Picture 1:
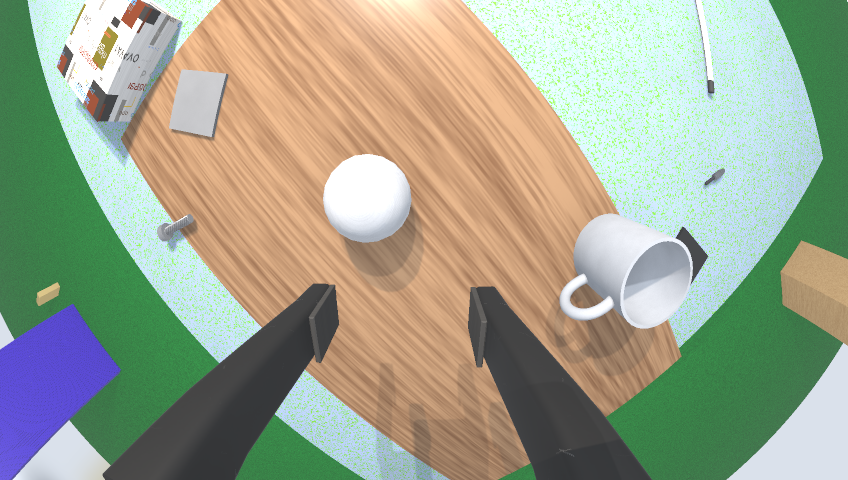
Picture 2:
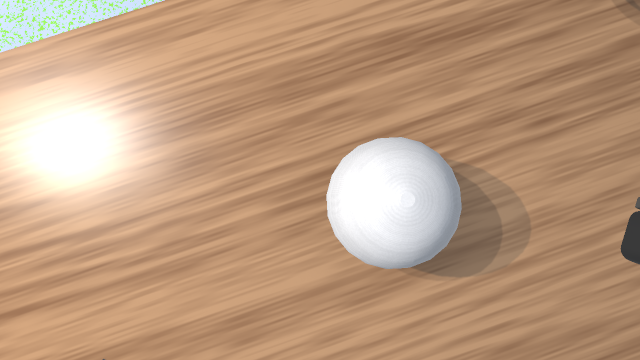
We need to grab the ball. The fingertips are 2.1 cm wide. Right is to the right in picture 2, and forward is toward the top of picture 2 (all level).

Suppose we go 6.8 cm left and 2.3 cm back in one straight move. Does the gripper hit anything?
No
